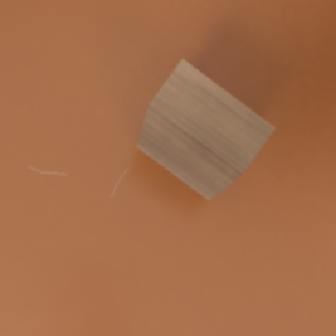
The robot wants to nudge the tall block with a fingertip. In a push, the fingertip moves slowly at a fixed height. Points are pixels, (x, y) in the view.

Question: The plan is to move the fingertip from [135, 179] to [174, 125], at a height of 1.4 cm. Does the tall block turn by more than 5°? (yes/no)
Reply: yes

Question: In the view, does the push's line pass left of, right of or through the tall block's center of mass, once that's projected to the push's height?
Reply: Left of it

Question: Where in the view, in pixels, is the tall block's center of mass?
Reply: [197, 138]
